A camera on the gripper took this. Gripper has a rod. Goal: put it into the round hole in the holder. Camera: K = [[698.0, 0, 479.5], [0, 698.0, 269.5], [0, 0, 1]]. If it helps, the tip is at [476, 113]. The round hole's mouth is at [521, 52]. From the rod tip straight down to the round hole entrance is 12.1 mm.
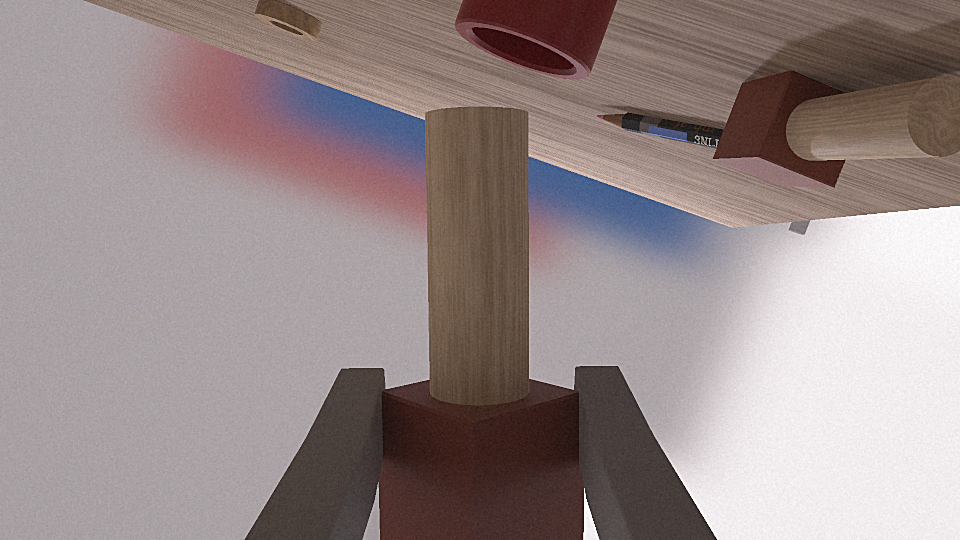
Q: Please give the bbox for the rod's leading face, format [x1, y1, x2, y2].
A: [425, 106, 528, 119]
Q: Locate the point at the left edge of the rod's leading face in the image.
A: [425, 113]
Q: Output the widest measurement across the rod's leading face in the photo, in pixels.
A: 103
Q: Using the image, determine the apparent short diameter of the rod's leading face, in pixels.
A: 13
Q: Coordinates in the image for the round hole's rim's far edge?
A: [516, 62]
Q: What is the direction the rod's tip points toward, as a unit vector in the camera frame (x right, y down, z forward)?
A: [-0.01, -1.00, -0.10]
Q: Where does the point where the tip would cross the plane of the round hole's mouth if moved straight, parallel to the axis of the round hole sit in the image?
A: [501, 45]
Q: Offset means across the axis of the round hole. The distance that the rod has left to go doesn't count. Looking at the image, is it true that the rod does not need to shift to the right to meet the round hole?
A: No
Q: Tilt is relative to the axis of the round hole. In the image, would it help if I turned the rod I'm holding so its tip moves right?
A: Yes
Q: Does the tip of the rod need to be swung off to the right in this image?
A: Yes.
